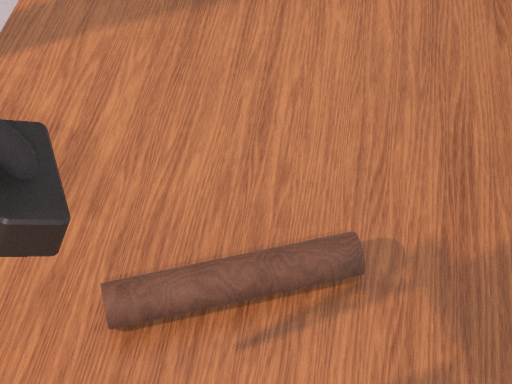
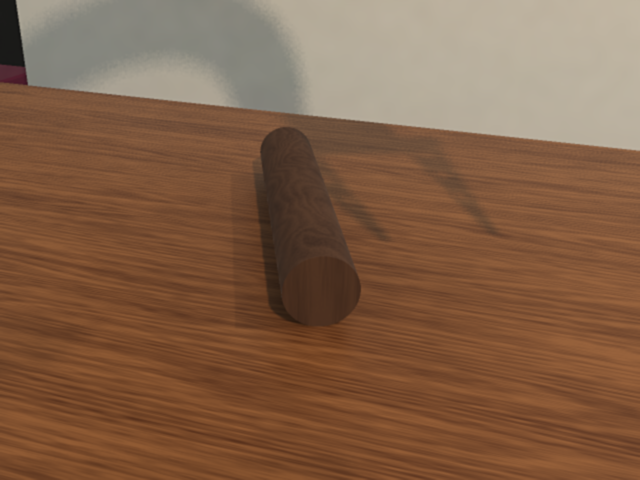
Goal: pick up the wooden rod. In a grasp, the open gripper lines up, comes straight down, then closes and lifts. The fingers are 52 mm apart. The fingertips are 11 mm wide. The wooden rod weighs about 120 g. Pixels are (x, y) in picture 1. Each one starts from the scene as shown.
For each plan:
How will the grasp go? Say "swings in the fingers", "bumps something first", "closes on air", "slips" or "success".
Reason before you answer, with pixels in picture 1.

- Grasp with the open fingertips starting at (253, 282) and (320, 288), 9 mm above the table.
Way in: a finger hits the wooden rod at (253, 262).
Answer: bumps something first

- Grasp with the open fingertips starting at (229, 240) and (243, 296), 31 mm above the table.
Way in: clear.
The fingers overlap it by 4 mm from their tips.
They meet a corner or a slope.
That's too steep for friction to hold.
Answer: slips

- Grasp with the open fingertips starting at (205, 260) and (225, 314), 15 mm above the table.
Way in: clear.
The fingers overlap it by 20 mm from their tips.
Width at the pads: 35 mm
Once gripped, the pads press on it head-on.
Weight: about 120 g
Center of mass: (234, 279), 16 mm horizontally from the middle of where it's gripped
The pads can hold that.
Answer: success

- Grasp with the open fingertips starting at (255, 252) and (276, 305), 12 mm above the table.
Way in: clear.
The fingers overlap it by 24 mm from their tips.
Width at the pads: 35 mm
Once gripped, the pads press on it about 5° from head-on.
Weight: about 120 g
Center of mass: (234, 279), 25 mm horizontally from the middle of where it's gripped
The pads can hold that.
Answer: success

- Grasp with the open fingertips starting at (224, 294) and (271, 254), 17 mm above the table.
Way in: a finger hits the wooden rod at (218, 278).
Answer: bumps something first
